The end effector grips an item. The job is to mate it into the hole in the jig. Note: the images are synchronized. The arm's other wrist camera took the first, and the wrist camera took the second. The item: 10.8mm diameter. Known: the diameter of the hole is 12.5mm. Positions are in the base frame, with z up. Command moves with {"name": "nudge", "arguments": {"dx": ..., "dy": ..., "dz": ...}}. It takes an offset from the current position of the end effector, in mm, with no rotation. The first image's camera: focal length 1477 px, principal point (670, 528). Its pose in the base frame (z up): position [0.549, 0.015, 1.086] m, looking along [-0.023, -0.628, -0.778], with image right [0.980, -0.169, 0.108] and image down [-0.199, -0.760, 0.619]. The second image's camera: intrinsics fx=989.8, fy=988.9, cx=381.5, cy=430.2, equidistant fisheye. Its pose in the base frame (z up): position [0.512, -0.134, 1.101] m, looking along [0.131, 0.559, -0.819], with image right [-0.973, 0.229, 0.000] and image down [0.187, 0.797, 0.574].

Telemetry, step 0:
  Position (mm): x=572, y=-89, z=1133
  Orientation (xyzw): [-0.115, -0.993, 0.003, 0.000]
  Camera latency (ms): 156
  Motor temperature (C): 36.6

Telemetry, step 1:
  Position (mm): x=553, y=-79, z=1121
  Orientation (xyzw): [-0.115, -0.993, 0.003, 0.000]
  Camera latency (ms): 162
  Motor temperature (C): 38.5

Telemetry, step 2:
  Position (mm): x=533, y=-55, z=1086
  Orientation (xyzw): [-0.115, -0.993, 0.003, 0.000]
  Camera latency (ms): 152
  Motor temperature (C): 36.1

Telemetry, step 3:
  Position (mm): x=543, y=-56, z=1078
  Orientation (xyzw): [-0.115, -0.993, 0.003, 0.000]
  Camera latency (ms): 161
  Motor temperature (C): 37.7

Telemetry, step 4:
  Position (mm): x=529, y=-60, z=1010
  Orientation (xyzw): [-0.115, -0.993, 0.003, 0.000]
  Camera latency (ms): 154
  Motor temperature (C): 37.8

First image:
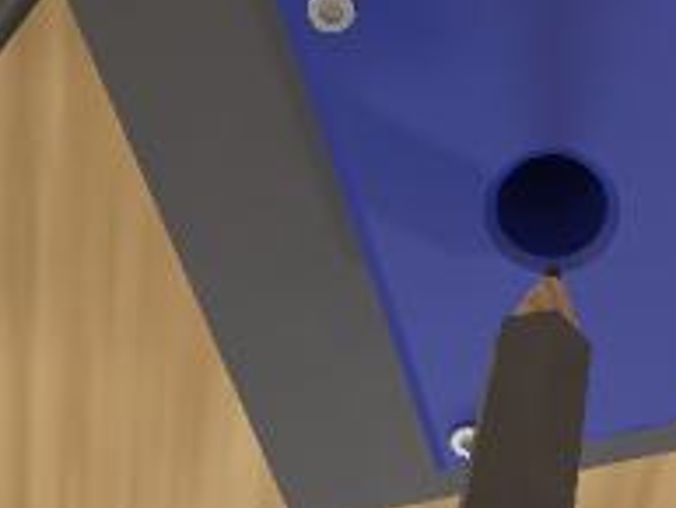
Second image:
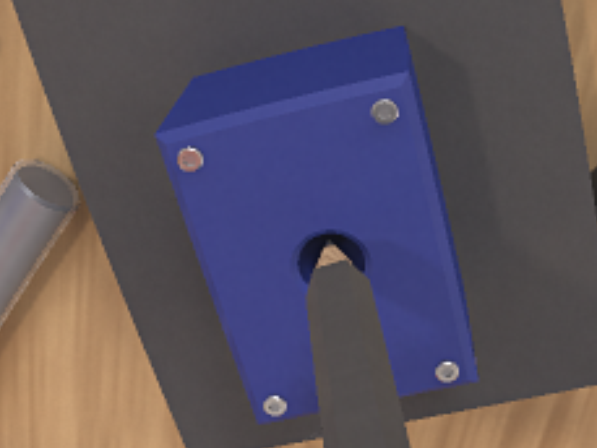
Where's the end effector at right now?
x=529, y=-60, z=1010
